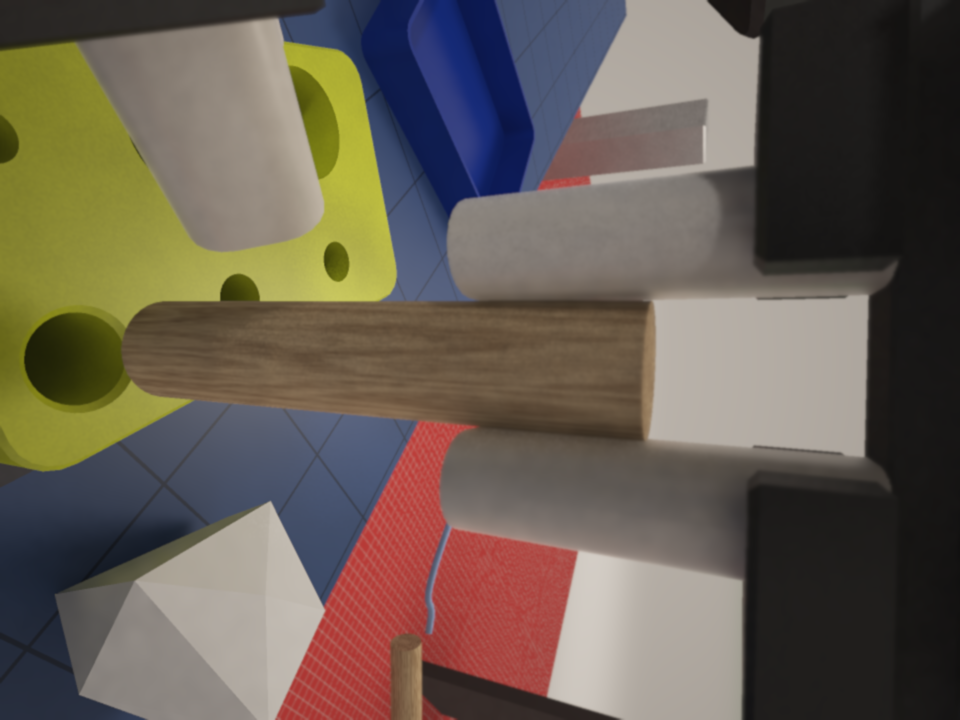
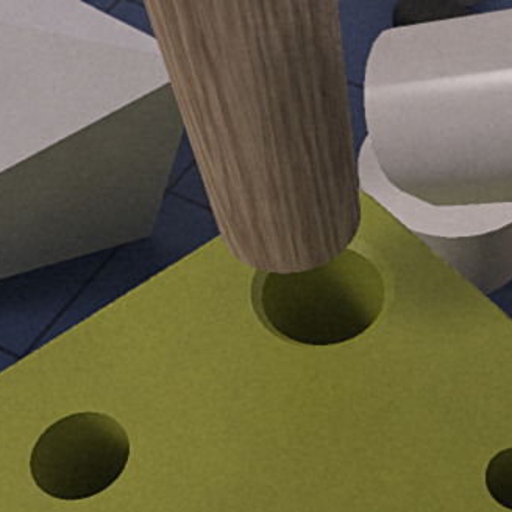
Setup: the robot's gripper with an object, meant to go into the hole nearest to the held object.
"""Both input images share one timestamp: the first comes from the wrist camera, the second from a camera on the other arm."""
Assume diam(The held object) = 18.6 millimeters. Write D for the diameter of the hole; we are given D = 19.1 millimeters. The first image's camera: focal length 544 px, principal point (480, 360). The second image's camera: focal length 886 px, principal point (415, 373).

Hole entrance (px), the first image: (82, 359)
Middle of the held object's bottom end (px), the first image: (168, 349)
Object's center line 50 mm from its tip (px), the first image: (390, 359)
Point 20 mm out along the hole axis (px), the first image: (147, 362)
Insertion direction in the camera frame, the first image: [-0.91, -0.03, 0.41]
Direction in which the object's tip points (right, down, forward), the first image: [-0.93, -0.04, 0.38]
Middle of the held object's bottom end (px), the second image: (290, 216)
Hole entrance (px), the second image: (322, 288)
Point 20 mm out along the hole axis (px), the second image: (311, 200)
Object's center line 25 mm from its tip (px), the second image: (256, 62)
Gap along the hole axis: 20.9 mm
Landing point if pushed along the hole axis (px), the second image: (305, 307)
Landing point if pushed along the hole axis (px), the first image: (101, 346)

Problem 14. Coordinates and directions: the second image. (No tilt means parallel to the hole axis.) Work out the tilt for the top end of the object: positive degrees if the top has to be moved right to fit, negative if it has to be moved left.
+2°

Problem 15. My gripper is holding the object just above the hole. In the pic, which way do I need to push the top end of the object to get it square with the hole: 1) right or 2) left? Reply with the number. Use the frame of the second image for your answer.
1

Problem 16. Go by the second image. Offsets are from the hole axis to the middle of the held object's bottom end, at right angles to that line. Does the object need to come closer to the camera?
No.
